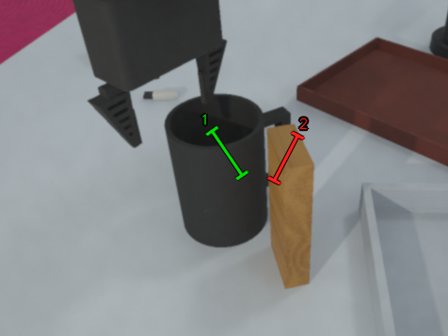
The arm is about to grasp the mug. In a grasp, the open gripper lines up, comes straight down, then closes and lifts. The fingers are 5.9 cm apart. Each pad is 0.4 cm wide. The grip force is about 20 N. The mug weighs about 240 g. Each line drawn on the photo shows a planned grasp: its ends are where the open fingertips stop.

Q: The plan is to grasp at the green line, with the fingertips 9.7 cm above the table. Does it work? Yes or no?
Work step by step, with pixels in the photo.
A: Open fingertips: (212, 131) and (242, 175)
Way in: clear.
The fingers overlap it by 0.7 cm from their tips.
Width at the pads: 0.3 cm
Once gripped, the pads press on it head-on.
Weight: about 240 g
Center of mass: (227, 174), 3.8 cm horizontally from the middle of where it's gripped
The pads can hold that.
Answer: Yes
